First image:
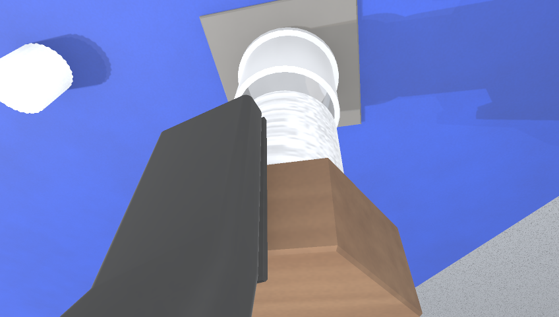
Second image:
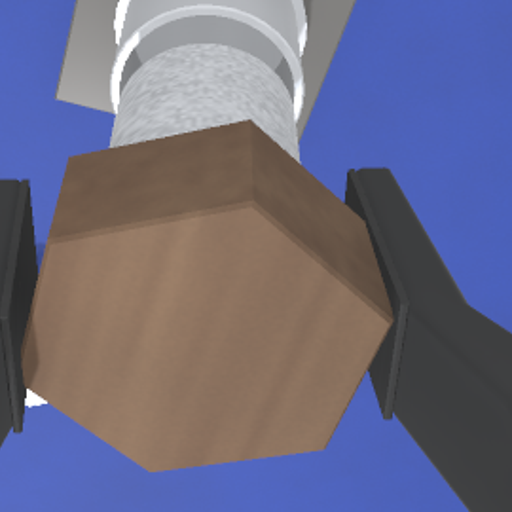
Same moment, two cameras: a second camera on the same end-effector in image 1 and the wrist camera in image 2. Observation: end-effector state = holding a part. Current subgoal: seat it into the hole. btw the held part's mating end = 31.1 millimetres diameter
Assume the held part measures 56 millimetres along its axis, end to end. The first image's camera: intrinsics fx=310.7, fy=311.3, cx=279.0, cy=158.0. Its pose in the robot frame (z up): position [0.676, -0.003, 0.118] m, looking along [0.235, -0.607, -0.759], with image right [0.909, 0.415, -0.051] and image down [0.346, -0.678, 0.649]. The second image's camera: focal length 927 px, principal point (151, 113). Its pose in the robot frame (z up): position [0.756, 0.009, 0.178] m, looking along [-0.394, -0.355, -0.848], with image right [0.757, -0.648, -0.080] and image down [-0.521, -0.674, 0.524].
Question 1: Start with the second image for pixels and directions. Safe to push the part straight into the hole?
Yes. It's lined up and straight, so guide it straight in.
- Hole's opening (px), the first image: (285, 117)
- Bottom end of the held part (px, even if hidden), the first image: (285, 133)
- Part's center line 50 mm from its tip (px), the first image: (278, 290)
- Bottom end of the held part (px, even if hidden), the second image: (205, 118)
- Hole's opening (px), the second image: (206, 94)
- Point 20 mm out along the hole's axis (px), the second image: (202, 155)
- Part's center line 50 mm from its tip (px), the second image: (196, 321)
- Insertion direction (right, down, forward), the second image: [0.08, -0.52, 0.85]
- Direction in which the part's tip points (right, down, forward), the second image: [0.07, -0.52, 0.85]
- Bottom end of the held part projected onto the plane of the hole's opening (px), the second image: (206, 92)
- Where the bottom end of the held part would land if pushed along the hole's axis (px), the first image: (286, 117)
